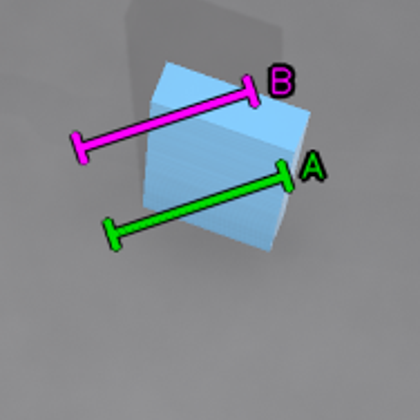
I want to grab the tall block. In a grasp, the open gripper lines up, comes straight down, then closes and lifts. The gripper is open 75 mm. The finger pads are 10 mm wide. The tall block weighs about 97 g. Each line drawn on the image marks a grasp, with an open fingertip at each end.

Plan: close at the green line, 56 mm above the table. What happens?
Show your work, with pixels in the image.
Open fingertips: (111, 234) and (285, 176)
Way in: a finger hits the tall block at (303, 110).
Answer: A finger hits the tall block on the way in.
